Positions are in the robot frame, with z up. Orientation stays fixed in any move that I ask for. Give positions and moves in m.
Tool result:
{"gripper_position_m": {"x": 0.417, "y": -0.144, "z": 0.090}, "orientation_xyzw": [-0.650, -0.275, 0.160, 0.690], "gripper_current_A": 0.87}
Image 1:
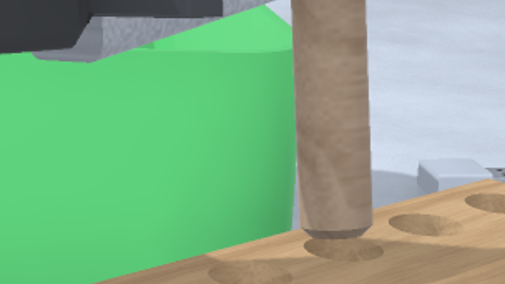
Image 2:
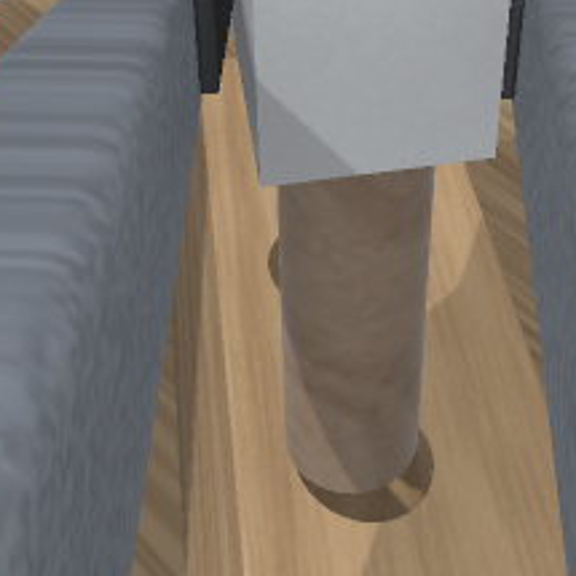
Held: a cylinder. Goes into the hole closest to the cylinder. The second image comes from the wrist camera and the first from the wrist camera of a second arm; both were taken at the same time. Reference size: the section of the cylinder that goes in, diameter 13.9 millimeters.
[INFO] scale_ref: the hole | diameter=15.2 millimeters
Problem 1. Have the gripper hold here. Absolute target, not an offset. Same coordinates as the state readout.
{"x": 0.417, "y": -0.144, "z": 0.090}

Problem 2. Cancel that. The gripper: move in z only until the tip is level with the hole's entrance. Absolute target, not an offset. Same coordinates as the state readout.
{"x": 0.417, "y": -0.144, "z": 0.088}
